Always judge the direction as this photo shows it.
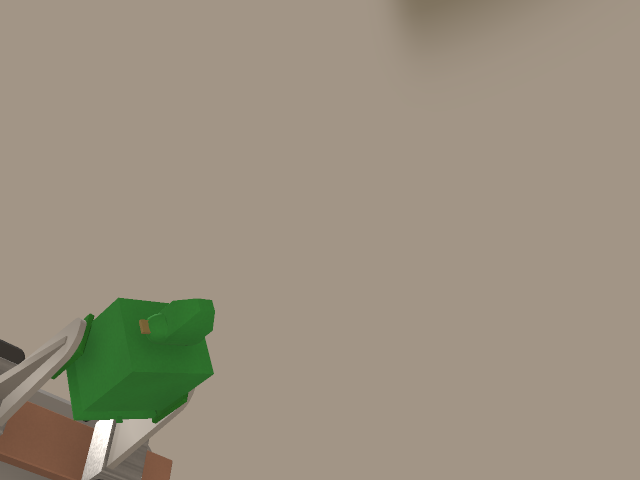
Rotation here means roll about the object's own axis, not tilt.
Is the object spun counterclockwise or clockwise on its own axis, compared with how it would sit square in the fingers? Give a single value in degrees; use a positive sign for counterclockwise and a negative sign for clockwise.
24
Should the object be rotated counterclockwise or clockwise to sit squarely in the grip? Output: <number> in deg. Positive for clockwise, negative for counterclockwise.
24
